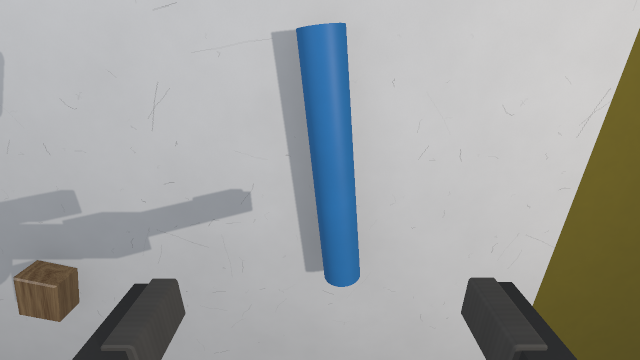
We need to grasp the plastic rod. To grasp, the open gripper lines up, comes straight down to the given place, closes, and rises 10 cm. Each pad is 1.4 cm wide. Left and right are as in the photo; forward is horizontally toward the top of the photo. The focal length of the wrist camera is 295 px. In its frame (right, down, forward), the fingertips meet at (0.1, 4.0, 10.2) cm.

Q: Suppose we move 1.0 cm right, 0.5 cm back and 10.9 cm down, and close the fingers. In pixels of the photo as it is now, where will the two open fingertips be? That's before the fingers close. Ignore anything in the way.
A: (266, 183) and (406, 182)

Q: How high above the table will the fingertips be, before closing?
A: 2.4 cm

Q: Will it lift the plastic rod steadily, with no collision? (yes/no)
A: no

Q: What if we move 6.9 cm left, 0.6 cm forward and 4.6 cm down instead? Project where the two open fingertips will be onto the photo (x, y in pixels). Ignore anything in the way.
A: (78, 213) and (278, 212)

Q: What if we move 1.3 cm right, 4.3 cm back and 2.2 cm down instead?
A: (246, 331) and (452, 330)
